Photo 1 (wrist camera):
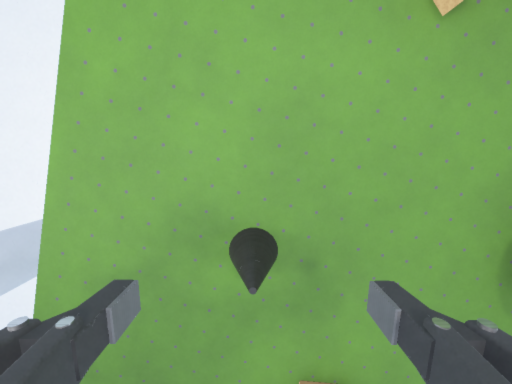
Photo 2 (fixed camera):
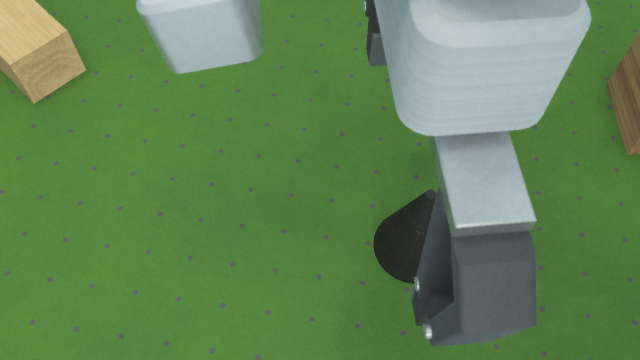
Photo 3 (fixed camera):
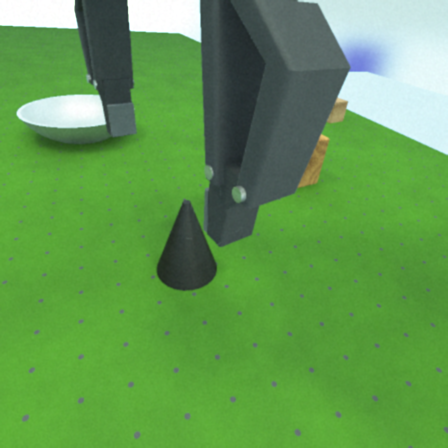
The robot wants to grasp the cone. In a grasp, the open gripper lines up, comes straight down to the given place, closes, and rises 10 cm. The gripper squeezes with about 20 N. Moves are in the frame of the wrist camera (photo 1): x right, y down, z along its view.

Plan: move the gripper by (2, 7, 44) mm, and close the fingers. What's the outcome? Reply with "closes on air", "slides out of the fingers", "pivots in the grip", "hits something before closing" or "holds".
holds

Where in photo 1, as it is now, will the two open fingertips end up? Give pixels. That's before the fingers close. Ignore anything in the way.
(179, 273) and (335, 273)

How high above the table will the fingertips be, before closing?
34 mm

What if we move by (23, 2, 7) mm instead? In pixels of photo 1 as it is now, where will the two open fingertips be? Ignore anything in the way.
(193, 292) and (404, 293)
